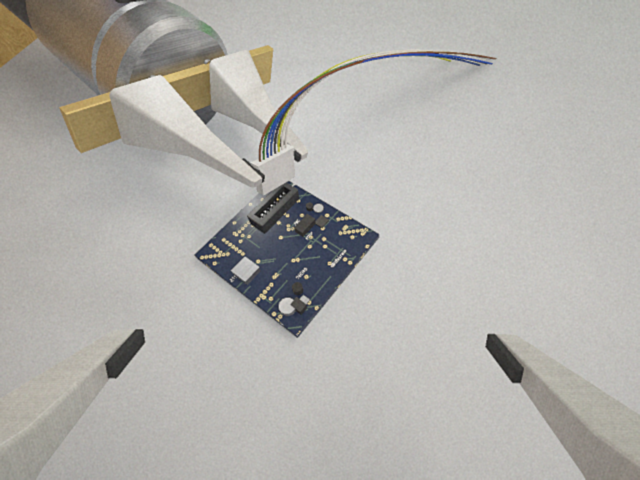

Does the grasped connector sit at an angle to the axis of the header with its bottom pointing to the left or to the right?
left
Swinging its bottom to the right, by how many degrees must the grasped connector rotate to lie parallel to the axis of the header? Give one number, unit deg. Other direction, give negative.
+7
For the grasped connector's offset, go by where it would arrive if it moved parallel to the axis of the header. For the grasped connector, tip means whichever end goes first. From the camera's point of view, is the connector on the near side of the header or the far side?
The far side.
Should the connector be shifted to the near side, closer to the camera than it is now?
Yes
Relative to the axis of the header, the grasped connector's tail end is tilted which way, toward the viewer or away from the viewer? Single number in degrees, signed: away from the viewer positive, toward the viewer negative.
+16
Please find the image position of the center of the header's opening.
[272, 202]
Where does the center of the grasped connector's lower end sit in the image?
[276, 184]
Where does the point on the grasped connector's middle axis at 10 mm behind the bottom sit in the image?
[274, 167]
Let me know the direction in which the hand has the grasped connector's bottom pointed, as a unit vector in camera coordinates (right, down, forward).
[0.02, 0.74, 0.67]
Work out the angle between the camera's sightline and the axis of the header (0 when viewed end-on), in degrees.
39 degrees
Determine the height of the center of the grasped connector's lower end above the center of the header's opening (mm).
6.0 mm
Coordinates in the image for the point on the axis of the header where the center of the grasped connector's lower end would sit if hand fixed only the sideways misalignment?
[270, 195]
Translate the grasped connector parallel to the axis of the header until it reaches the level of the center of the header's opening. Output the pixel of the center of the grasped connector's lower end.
[278, 191]
